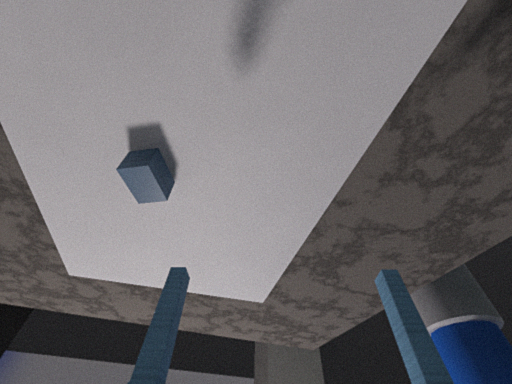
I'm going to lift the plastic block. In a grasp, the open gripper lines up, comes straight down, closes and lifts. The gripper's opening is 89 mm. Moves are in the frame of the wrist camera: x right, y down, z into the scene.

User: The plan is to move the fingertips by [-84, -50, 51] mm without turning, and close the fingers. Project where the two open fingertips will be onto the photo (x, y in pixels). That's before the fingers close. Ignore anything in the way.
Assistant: [85, 175] and [215, 175]

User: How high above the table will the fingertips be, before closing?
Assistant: 9 mm

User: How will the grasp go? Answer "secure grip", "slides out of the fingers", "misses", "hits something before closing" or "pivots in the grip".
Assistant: secure grip
